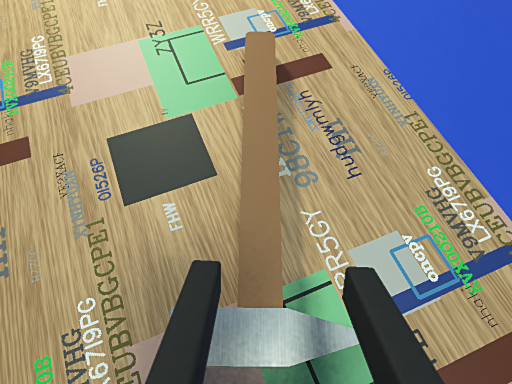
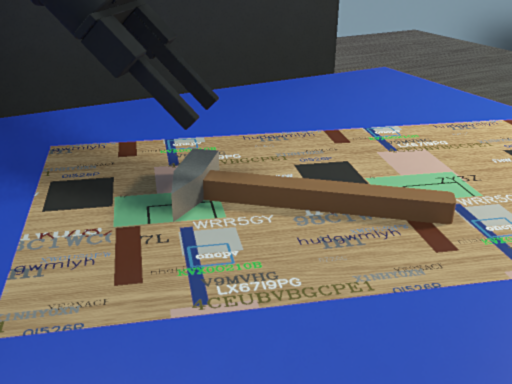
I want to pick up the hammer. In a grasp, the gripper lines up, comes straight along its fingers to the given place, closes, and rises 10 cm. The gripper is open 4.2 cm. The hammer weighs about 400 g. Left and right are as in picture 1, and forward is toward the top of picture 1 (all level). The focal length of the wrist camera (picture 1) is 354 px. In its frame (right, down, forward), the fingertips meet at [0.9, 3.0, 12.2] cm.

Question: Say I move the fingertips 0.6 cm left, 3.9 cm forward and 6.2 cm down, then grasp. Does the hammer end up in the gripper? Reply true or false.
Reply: true

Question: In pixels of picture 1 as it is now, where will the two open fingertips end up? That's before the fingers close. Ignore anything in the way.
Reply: [221, 235] and [297, 238]

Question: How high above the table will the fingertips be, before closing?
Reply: 1.1 cm
